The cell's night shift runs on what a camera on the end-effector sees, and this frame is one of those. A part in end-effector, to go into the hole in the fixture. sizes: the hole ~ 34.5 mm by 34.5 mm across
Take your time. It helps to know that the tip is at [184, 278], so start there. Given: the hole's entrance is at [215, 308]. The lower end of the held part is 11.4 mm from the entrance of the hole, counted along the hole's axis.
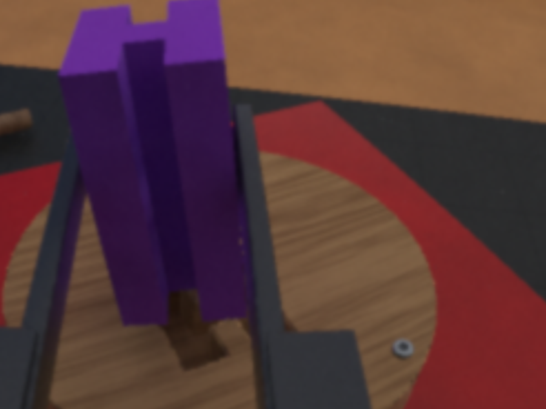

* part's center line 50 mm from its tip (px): [161, 136]
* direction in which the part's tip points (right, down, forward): [0.11, 0.84, 0.53]
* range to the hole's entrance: 19.7 cm
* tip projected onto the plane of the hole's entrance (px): [184, 303]

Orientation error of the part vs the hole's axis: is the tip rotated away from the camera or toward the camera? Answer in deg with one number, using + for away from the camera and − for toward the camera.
1

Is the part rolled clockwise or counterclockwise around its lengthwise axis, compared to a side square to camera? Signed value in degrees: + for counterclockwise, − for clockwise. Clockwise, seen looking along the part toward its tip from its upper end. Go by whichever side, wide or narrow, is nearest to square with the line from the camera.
-7

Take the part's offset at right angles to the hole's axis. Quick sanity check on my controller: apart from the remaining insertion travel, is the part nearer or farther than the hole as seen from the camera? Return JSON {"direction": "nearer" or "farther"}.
{"direction": "farther"}

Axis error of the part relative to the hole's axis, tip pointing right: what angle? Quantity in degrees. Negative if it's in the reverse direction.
7

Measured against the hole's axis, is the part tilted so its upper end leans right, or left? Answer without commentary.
left

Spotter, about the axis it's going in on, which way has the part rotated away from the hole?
Clockwise

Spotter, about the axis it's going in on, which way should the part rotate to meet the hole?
Counterclockwise
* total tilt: 7°
